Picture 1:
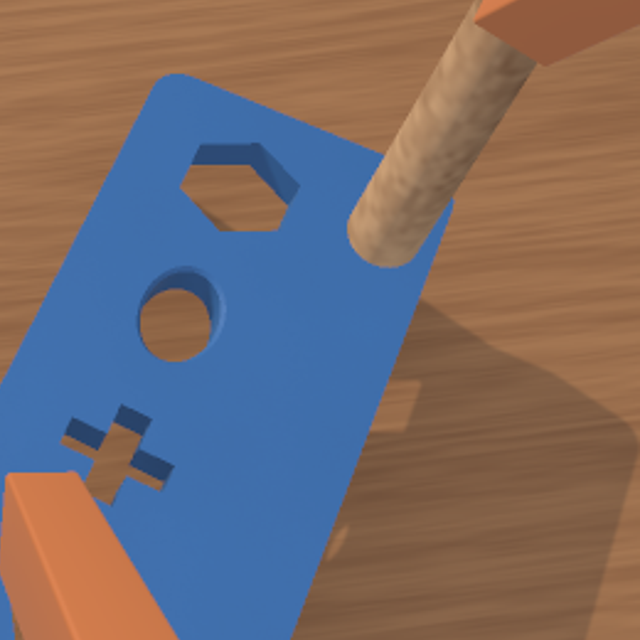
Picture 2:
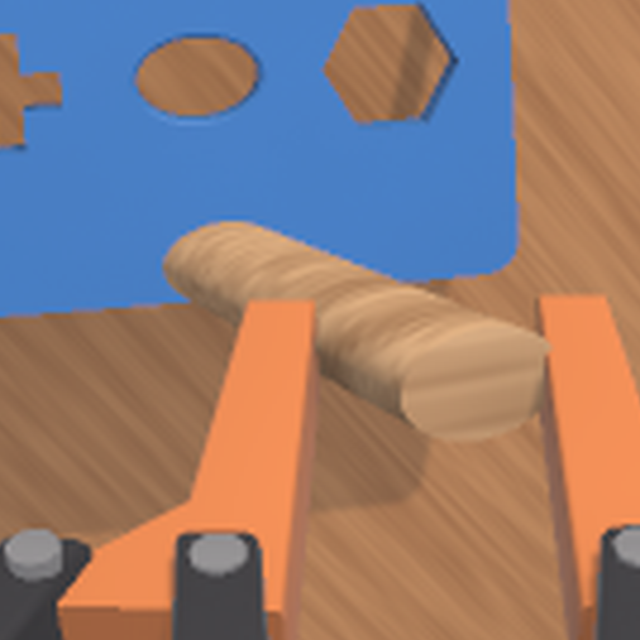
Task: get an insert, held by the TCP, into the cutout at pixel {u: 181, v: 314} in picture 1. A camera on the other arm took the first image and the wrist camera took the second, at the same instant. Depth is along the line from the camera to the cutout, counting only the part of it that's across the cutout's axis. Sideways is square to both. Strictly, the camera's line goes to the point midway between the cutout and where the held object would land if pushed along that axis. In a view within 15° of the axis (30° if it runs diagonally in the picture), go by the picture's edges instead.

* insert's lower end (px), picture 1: [384, 232]
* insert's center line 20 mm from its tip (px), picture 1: [444, 133]
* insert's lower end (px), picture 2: [224, 262]
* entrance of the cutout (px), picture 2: [198, 79]
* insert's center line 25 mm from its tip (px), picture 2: [298, 297]
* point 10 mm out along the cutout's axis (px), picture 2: [201, 86]
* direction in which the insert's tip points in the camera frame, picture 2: [-0.48, -0.07, 0.88]
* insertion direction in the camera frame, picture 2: [-0.20, -0.12, 0.97]
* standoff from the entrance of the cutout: 44.8 mm
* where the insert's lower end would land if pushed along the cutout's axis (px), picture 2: [205, 202]
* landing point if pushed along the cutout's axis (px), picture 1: [288, 363]

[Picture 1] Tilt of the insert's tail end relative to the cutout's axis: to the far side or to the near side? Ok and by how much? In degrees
17° to the far side

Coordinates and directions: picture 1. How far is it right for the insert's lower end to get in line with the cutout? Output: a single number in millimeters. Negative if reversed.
-20.1

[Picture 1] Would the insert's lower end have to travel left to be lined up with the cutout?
yes

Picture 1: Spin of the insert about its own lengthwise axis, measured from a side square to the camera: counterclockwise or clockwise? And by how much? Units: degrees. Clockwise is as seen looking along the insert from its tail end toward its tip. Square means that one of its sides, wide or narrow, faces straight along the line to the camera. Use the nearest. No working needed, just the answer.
6° counterclockwise

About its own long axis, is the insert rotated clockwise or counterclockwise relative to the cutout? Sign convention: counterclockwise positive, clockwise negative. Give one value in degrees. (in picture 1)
-2

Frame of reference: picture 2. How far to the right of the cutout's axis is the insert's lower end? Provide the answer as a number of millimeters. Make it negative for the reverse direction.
+0.8

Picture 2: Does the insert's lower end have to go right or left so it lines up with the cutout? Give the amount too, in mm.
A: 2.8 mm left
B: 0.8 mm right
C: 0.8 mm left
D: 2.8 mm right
C

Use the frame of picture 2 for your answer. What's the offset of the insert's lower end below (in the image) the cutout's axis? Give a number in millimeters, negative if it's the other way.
+20.3

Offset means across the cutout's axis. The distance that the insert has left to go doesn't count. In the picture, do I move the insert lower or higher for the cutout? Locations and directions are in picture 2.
Move it higher in the picture.
